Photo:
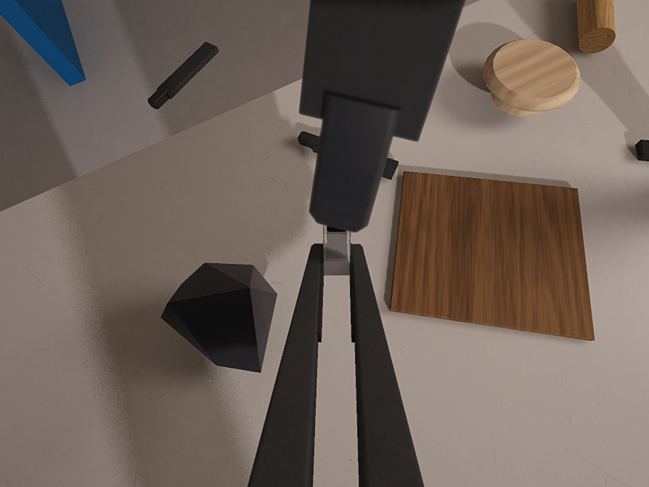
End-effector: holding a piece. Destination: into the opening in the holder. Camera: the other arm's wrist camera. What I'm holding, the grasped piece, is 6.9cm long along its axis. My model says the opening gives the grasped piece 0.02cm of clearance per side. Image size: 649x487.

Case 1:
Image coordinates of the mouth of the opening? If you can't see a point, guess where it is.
(336, 224)
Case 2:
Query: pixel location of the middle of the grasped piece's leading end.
(340, 215)
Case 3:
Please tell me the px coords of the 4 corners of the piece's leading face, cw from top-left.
(323, 198), (363, 208), (358, 233), (314, 222)
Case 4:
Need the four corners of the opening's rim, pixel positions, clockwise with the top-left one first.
(327, 218), (346, 218), (347, 231), (326, 231)
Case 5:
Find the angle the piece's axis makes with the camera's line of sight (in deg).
53.2
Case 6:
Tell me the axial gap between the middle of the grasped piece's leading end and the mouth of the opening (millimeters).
62.4
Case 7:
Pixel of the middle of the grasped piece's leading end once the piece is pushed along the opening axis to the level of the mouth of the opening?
(337, 415)
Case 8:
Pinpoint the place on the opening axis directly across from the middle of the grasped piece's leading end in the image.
(337, 50)
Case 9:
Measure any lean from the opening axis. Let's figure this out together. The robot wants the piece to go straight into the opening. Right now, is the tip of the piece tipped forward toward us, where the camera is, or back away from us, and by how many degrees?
Forward toward us, 2.3 degrees.
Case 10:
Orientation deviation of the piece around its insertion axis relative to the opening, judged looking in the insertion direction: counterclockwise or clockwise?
clockwise
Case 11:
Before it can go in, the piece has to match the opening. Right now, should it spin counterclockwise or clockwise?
counterclockwise
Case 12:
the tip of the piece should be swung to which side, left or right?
right
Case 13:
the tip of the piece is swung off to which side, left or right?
left
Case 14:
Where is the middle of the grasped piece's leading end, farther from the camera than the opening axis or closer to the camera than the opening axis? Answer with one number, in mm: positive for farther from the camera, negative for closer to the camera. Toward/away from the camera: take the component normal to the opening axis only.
-69.3
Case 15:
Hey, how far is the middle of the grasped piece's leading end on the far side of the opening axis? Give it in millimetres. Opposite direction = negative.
-69.3
